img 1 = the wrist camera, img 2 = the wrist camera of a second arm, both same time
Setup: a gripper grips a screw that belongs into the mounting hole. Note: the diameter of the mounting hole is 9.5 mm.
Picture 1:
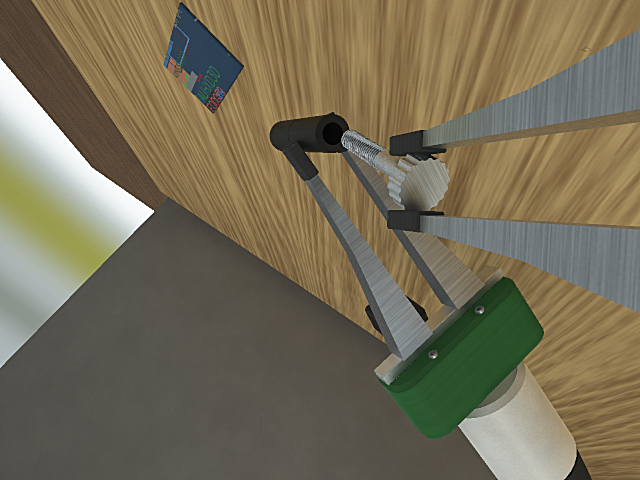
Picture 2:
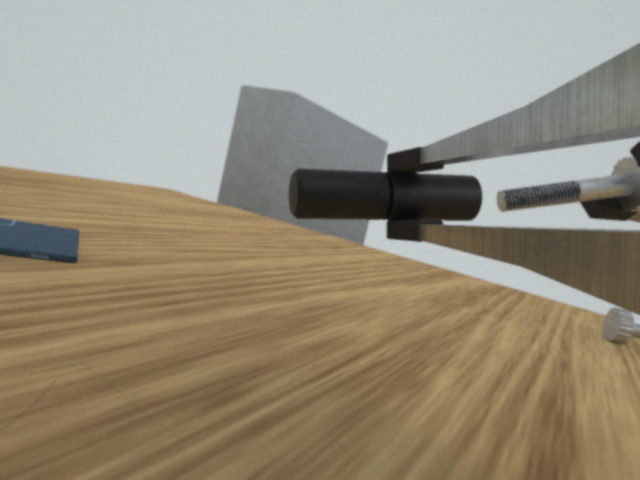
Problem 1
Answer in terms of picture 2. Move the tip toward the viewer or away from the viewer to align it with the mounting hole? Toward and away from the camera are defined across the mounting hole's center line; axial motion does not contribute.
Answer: away

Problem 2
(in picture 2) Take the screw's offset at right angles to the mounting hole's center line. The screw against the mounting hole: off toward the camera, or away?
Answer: toward the camera

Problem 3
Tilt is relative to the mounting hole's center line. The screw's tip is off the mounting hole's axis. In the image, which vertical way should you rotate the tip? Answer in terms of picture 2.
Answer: Up

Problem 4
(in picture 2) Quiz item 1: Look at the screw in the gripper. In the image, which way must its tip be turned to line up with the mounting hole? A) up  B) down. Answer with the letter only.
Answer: A

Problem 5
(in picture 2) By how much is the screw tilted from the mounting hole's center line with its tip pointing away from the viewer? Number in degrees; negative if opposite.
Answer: 15

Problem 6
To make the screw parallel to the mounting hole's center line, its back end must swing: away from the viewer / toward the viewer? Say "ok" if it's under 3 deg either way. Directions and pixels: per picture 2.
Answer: away
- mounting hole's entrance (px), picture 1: (332, 133)
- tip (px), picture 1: (349, 138)
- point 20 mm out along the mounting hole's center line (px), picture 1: (354, 132)
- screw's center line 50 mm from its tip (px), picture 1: (421, 184)
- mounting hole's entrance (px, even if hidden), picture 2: (468, 198)
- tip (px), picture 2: (500, 201)
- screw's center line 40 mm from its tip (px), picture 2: (613, 186)
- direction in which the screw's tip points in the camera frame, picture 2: [-0.99, 0.13, 0.00]
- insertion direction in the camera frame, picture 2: [-0.96, 0.00, -0.27]
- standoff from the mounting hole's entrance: 10.6 mm
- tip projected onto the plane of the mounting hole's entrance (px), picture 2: (474, 200)
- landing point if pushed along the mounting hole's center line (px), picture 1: (338, 138)

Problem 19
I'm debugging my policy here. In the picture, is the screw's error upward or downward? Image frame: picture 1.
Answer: Downward

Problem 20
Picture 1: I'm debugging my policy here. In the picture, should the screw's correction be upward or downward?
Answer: Upward
